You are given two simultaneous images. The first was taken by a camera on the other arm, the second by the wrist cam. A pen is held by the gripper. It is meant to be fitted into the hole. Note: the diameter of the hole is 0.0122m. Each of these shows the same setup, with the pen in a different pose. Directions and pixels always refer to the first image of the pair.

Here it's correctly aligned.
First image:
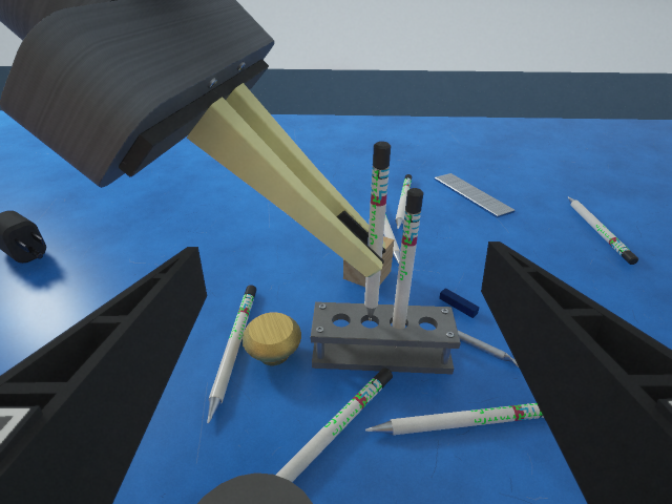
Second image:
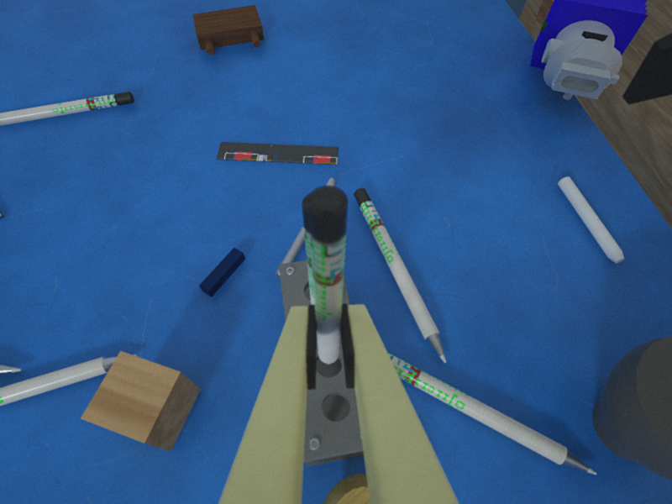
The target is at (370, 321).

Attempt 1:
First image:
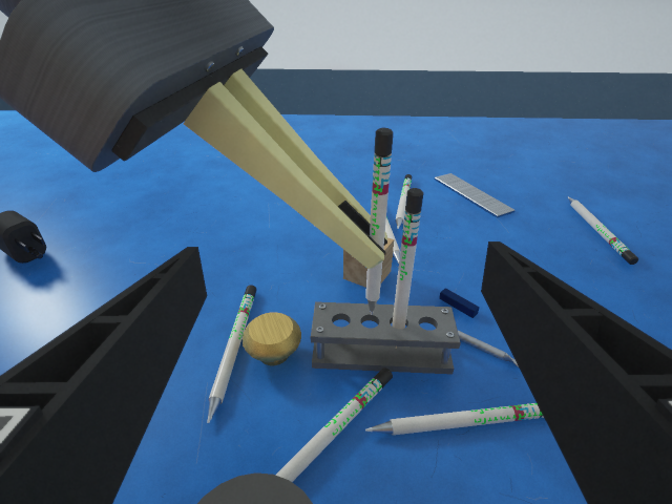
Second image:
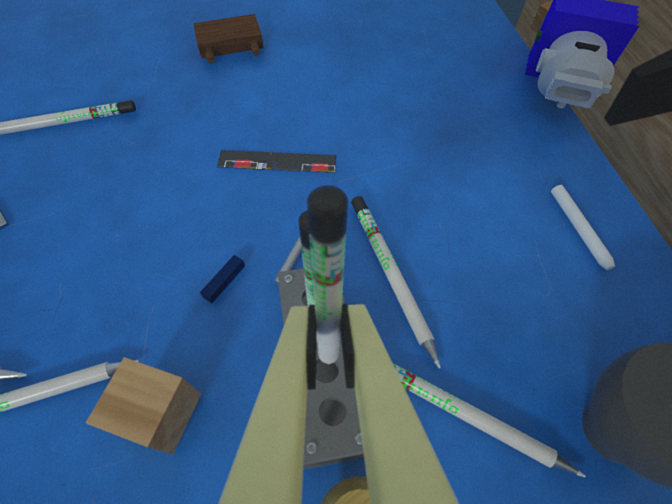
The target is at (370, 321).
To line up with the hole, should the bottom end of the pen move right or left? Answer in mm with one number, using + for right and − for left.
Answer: -0.5
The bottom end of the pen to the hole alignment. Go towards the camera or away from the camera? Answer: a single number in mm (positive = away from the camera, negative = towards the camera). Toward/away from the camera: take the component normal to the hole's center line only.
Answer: 1.4
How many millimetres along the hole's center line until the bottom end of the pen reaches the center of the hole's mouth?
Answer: 7.3 mm

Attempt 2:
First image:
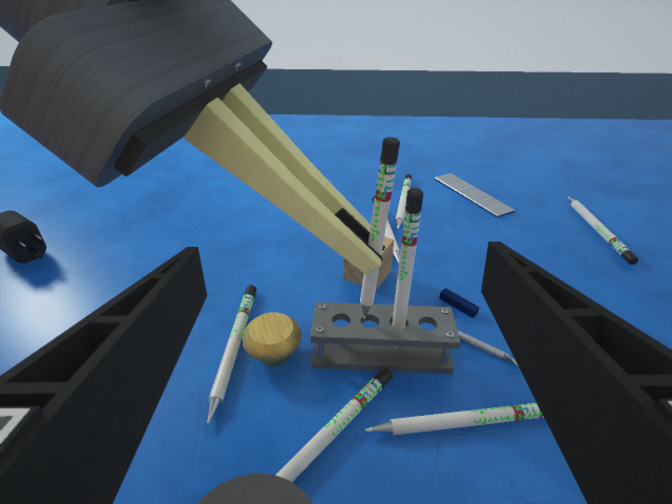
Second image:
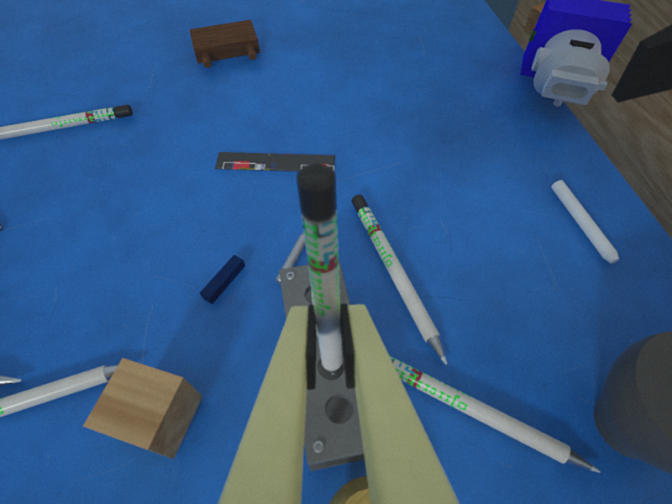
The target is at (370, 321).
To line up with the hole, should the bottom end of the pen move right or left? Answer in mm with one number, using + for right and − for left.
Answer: 3.9
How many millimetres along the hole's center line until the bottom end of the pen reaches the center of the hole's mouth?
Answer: 1.9 mm

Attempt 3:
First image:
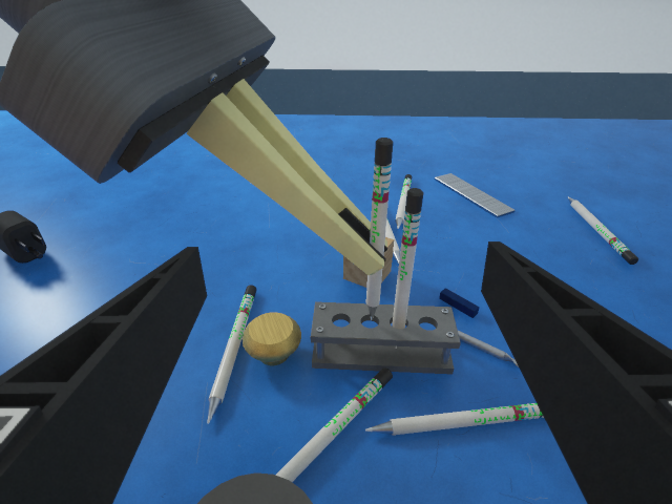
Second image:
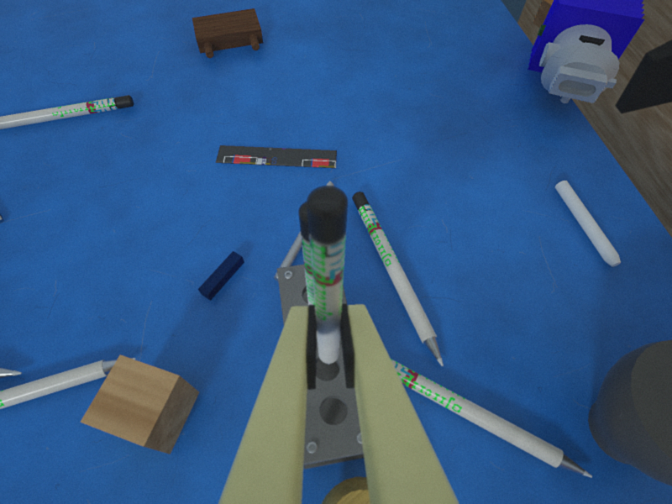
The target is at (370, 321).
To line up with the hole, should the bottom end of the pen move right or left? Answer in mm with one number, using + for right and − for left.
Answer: -0.9
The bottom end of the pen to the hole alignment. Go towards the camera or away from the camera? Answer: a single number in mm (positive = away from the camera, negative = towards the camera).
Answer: 1.2
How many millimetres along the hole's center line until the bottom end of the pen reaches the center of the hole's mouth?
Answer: 2.5 mm

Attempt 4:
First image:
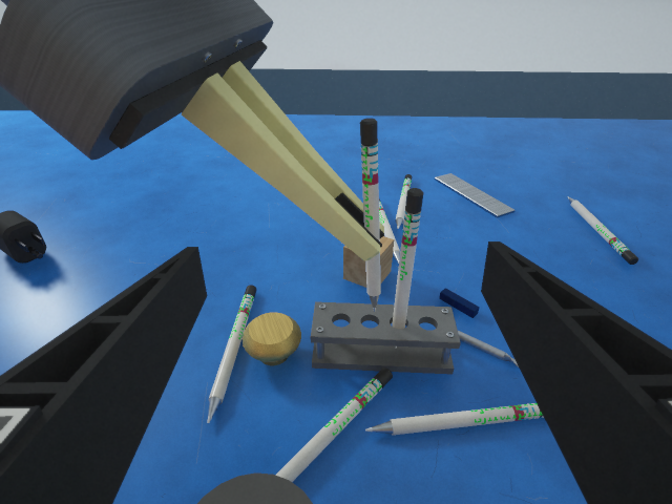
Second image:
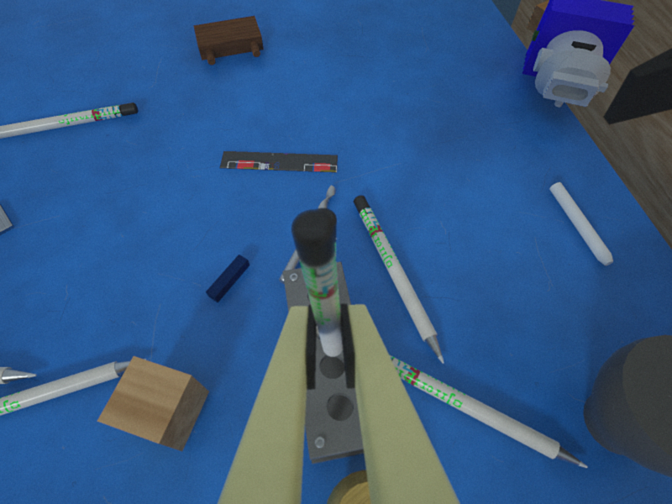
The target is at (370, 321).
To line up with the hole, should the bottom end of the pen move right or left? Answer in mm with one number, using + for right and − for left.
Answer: -2.4
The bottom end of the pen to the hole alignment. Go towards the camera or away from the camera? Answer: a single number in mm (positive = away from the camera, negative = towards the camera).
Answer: 1.0
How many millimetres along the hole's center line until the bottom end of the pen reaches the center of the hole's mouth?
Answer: 10.1 mm

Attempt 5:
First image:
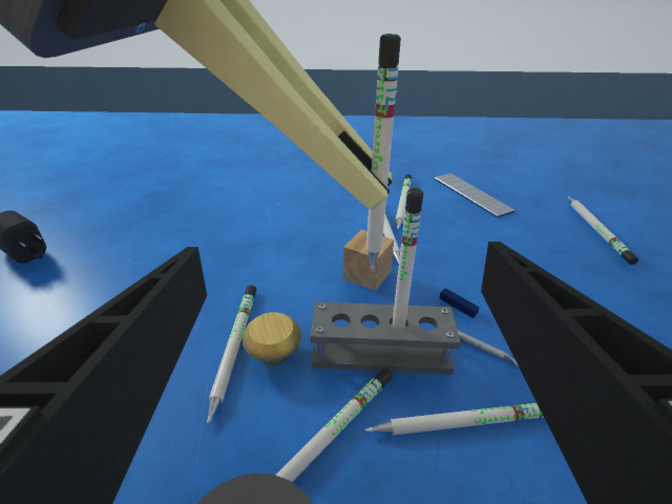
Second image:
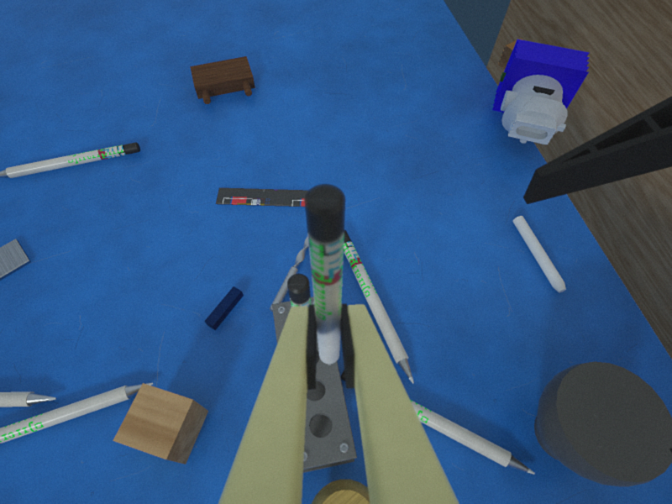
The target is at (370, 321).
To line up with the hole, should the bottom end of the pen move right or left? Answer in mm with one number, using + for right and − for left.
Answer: 0.8
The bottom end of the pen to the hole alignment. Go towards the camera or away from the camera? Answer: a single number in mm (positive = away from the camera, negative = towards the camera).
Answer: 8.2
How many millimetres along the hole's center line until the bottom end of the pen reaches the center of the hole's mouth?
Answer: 48.0 mm
